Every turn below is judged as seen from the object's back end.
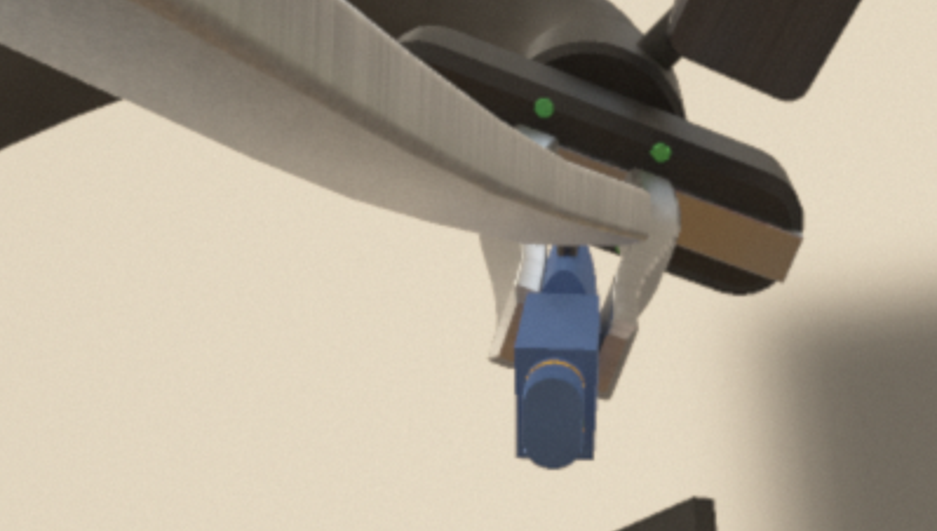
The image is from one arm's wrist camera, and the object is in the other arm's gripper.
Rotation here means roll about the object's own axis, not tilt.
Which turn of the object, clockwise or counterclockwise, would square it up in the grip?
counterclockwise
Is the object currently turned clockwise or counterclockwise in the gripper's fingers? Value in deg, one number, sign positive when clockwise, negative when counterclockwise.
18.5
